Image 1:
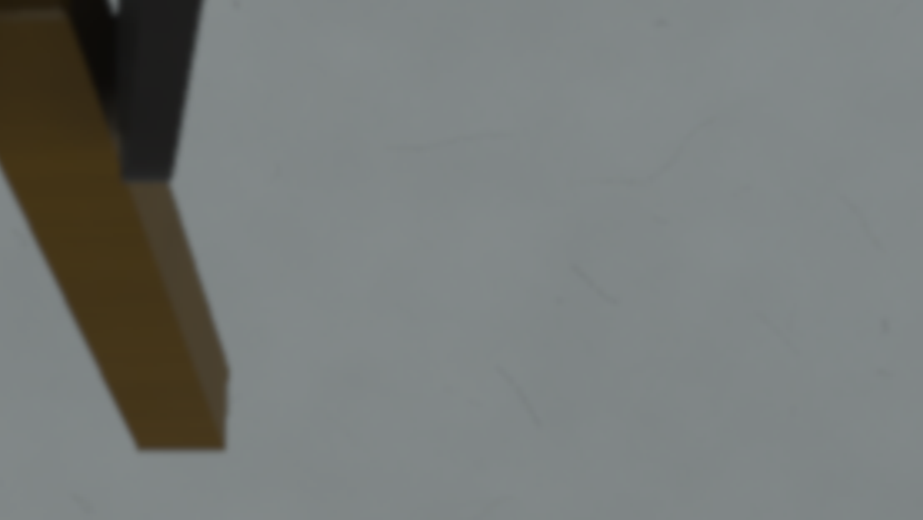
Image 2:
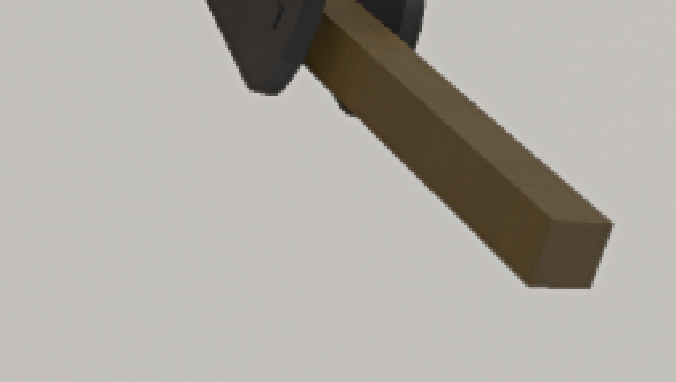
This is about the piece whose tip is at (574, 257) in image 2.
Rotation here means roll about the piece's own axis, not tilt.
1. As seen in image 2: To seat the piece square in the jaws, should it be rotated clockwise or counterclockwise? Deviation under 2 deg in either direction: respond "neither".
Clockwise
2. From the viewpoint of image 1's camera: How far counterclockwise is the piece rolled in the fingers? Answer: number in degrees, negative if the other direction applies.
-4
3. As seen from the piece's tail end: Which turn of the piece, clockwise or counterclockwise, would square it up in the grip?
Counterclockwise
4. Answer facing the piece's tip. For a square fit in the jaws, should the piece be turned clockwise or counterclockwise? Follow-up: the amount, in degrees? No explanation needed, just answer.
Clockwise, 4 deg
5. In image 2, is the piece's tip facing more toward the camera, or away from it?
Toward
